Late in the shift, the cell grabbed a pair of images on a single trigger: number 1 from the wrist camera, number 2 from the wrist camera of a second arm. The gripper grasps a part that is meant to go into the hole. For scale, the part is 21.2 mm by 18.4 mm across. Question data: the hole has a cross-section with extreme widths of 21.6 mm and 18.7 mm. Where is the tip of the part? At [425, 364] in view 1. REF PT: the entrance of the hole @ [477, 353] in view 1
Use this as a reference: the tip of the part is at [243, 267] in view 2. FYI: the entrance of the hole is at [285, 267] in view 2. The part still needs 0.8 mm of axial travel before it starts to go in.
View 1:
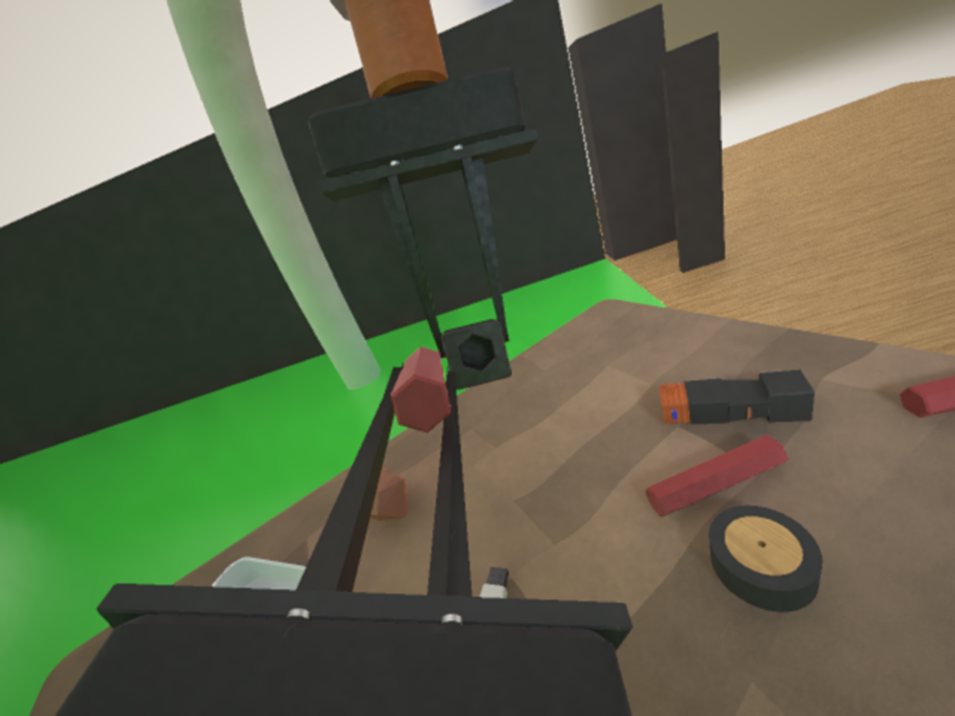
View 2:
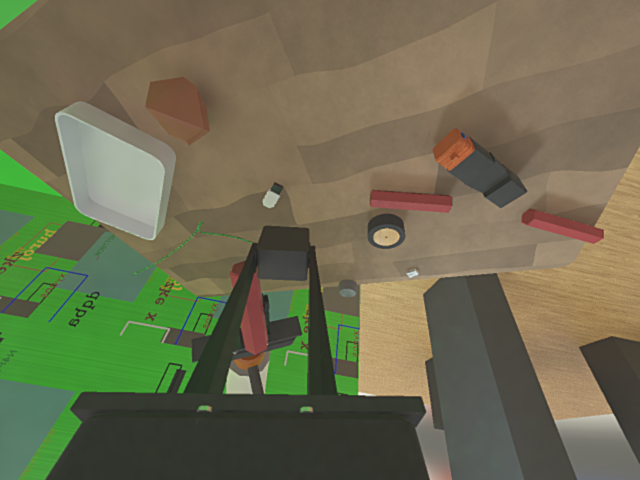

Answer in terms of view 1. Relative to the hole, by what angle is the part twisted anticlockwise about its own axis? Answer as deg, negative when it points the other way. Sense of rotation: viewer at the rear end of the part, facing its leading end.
-3
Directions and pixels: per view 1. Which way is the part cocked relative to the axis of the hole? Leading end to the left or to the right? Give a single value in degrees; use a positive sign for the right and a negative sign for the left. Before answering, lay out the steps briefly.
Leading end at [425, 364]
50 mm back along its center line: [423, 381]
If it were straight, that would be at [415, 380]
The difference has a component of 7.8 px to the right
At about 2.31 px/mm, that's 7.8 / 2.31 = 3.4 mm
Its rear end leans asin(3.4 / 50) = 4° that way, so its leading end points to the left
=> -4
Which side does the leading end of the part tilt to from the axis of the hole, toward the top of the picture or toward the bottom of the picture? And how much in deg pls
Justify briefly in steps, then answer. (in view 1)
Leading end at [425, 364]
50 mm back along its center line: [423, 381]
If it were straight, that would be at [415, 380]
The difference has a component of 1.1 px toward the bottom of the picture
At about 2.26 px/mm, that's 1.1 / 2.26 = 0.5 mm
Its rear end leans asin(0.5 / 50) = 1° that way, so its leading end points toward the top of the picture
=> Up, 1°
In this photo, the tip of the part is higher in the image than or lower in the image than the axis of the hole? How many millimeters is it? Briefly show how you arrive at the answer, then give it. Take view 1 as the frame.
Leading end at [425, 364], hole at [477, 353]
Gap along the axis ≈ 0.8 mm
Pushed straight in, it lands at [425, 364]
Its miss has a component of 10.6 px toward the bottom of the picture
Scale that way ≈ 1.75 px/mm
Offset = 10.6 / 1.75 = 6.1 mm
=> Lower, 6.1 mm
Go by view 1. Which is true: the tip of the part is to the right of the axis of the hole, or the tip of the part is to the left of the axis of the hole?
Left
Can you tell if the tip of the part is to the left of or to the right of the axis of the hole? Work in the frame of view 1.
Left
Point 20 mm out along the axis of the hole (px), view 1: [479, 357]
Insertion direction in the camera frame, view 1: [-0.05, -0.13, 0.99]
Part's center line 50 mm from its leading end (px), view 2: [252, 315]
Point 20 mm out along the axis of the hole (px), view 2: [284, 288]
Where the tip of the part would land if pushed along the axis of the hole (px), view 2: [243, 266]
